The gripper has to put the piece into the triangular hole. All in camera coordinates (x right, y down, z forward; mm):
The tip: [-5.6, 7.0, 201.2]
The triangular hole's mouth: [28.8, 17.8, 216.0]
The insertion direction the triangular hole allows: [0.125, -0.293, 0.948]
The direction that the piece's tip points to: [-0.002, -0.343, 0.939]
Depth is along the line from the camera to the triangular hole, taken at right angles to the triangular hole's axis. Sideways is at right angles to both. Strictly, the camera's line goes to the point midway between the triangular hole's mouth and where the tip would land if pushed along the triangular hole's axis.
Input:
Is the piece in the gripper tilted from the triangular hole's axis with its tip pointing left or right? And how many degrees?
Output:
Left, 8°
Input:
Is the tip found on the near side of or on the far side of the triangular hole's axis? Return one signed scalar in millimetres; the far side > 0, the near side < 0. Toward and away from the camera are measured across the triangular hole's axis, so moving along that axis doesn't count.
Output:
-8.7
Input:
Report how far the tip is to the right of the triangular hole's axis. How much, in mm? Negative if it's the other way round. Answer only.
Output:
-34.8
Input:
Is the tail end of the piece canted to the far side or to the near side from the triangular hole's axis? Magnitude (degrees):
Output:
Far side, 2°
